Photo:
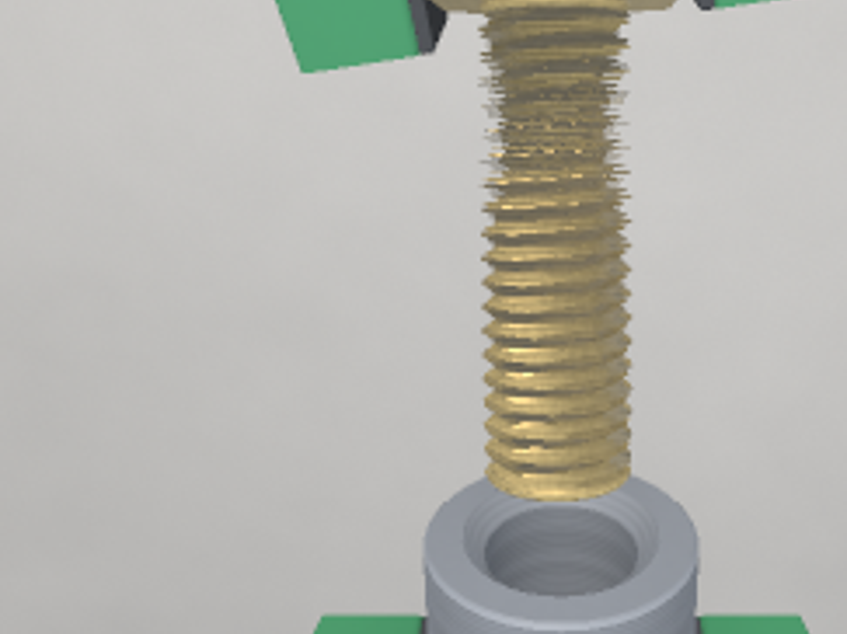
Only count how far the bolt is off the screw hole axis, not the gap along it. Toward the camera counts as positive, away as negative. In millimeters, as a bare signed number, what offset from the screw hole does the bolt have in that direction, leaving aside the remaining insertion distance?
-1.7
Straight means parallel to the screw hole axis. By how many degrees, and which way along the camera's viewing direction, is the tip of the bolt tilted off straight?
11° toward the camera
